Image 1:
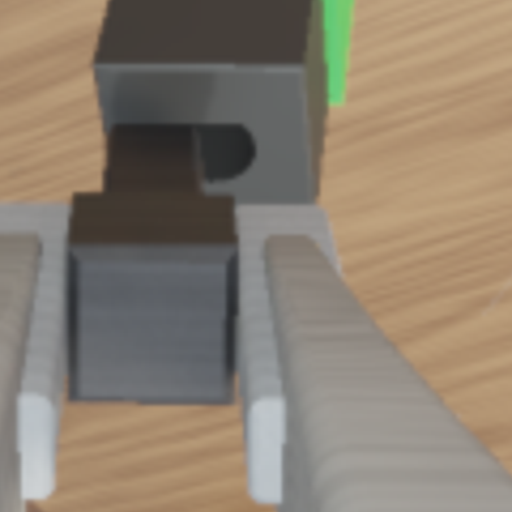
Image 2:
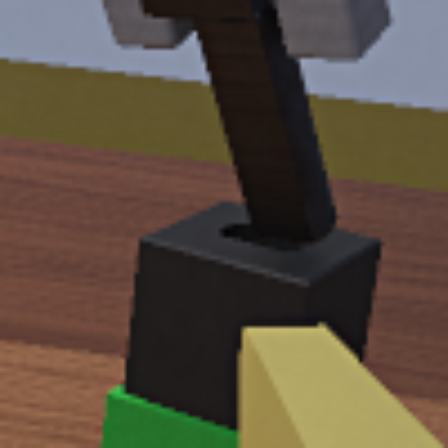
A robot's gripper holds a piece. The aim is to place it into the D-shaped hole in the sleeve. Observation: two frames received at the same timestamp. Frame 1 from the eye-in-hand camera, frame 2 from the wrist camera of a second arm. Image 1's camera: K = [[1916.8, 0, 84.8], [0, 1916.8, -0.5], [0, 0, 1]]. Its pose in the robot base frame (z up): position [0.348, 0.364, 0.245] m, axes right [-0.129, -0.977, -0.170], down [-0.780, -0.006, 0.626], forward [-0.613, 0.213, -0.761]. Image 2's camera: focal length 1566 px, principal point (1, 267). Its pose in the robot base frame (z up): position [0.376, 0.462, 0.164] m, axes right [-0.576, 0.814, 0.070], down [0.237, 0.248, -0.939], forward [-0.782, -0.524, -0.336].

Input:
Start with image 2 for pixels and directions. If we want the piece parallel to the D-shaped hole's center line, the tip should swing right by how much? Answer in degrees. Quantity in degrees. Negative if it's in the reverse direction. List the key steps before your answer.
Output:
Tip at (295, 227)
20 mm back along its center line: (254, 70)
If it were straight, that would be at (321, 46)
The difference has a component of 62.5 px left
At about 9.77 px/mm, that's 62.5 / 9.77 = 6.4 mm
Its back end leans asin(6.4 / 20) = 19° that way, so its tip points right
Final answer: -19
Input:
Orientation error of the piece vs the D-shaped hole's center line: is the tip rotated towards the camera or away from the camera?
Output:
away
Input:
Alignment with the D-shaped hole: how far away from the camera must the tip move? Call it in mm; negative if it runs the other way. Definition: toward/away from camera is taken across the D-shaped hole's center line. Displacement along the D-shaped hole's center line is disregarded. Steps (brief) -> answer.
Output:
Image 2: tip at (295, 227), D-shaped hole at (263, 237)
Image 1: tip at (152, 148), D-shaped hole at (205, 146)
Let g be the gap along the axis, d the offset away from image 2's camera, and s the offset to the right in image 2
s ≈ 3.4 mm
In image 2 it looks 1.5 mm out along the axis: 0.95 g + 0.3 d = 1.5
In image 1 it looks -5.0 mm across the axis (right is positive): 0.59 d - 0.81 s = -5.0
Solving: g = 2.8 mm, d = -3.8 mm
Final answer: 3.8
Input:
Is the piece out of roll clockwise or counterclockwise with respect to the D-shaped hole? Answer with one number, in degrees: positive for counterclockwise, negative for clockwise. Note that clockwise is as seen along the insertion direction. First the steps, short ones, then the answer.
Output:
Across its tip, its midline runs from (259, 222) to (332, 232)
Matched to the D-shaped hole, that would run from (258, 224) to (334, 230)
So it's rolled about 5° clockwise
Final answer: -5
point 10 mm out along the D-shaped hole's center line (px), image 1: (192, 219)
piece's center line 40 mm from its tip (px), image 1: (151, 317)
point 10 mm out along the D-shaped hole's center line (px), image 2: (274, 151)
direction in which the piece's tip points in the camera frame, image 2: [0.31, 0.79, 0.53]
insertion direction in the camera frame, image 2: [-0.07, 0.94, 0.34]
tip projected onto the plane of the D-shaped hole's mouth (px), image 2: (292, 251)
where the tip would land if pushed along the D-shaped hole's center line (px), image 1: (157, 129)
